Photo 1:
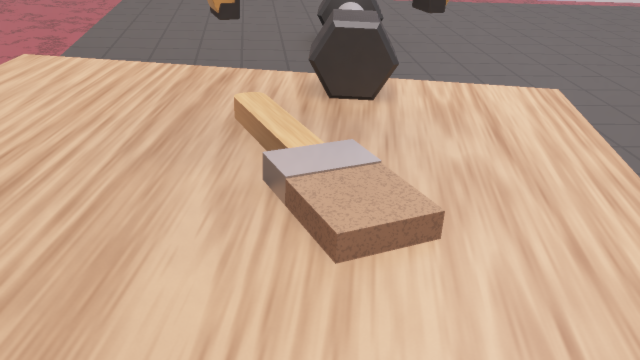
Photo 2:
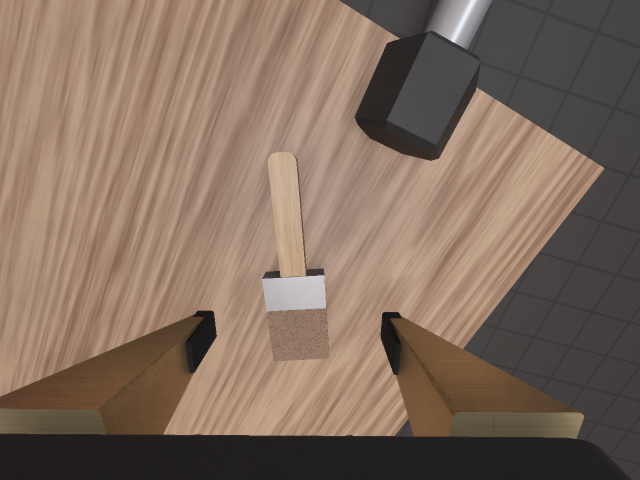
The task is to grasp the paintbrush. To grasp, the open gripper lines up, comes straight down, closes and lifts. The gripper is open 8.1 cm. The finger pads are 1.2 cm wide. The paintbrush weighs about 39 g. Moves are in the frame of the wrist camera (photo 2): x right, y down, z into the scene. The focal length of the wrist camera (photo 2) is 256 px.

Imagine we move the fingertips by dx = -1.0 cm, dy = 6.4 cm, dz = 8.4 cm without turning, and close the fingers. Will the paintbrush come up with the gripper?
No.

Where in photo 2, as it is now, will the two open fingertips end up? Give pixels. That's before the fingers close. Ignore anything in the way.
[245, 368] and [344, 369]
